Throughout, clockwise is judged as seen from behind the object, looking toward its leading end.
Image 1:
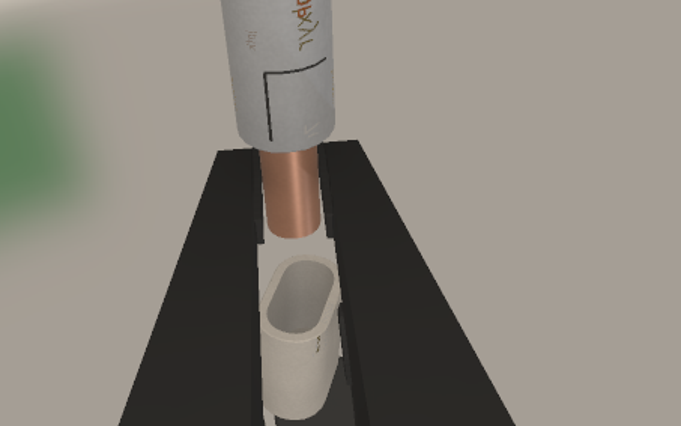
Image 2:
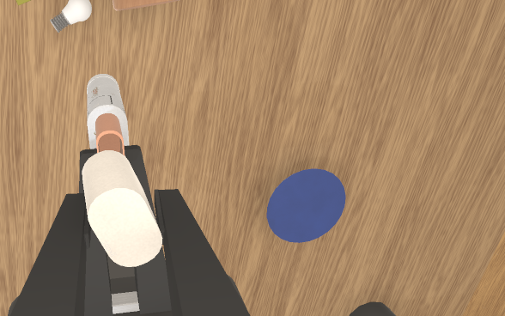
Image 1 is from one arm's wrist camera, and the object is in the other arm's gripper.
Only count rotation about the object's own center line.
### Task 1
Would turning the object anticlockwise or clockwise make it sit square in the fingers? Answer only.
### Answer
clockwise
